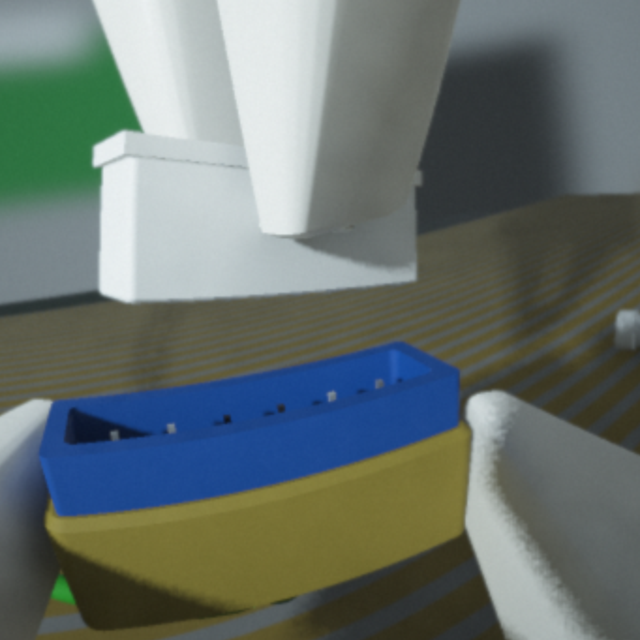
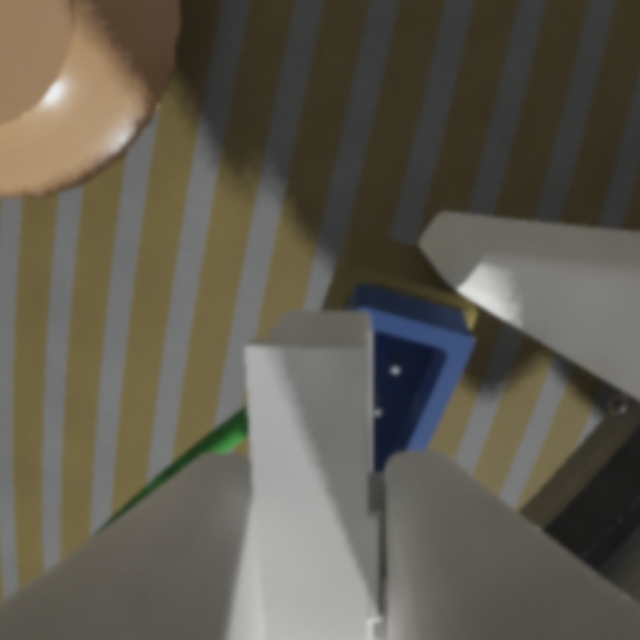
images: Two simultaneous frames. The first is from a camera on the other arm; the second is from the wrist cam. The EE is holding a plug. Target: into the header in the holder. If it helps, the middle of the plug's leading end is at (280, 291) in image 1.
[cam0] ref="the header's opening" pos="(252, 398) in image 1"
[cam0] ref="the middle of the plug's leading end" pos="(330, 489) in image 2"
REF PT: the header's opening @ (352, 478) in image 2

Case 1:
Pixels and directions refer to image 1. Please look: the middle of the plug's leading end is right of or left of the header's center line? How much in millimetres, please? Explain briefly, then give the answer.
Leading end at (280, 291), header at (252, 398)
Gap along the axis ≈ 10.4 mm
Pushed straight in, it lands at (288, 376)
Its miss has a component of 38.1 px right
Scale that way ≈ 9.04 px/mm
Offset = 38.1 / 9.04 = 4.2 mm
Answer: 4.2 mm right
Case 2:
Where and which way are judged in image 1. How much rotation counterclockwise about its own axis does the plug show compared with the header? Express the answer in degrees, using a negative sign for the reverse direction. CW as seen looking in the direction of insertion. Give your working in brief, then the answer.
Across its leading end, its midline runs from (111, 298) to (394, 281)
Matched to the header, that would run from (102, 291) to (428, 283)
So it's rolled about 20° counterclockwise
Answer: 20
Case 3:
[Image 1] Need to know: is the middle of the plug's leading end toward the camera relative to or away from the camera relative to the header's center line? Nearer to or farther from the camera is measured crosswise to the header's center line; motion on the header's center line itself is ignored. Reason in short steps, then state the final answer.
Image 1: leading end at (280, 291), header at (252, 398)
Image 2: leading end at (330, 489), header at (352, 478)
Let g be the gap along the axis, d the offset away from image 1's camera, and s the offset to the right in image 1
s ≈ 4.2 mm
In image 1 it looks 11.6 mm out along the axis: 0.9 g + 0.43 d - 0.02 s = 11.6
In image 2 it looks -2.1 mm across the axis (right is positive): -0.84 d + 0.54 s = -2.1
Solving: g = 10.5 mm, d = 5.2 mm
Answer: Away
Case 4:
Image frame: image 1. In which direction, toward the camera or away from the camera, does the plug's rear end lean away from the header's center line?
Away
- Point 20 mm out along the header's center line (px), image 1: (232, 214)
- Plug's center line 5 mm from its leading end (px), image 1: (280, 246)
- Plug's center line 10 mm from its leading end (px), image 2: (319, 540)
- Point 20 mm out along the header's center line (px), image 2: (350, 596)
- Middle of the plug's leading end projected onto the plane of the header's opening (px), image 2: (333, 435)
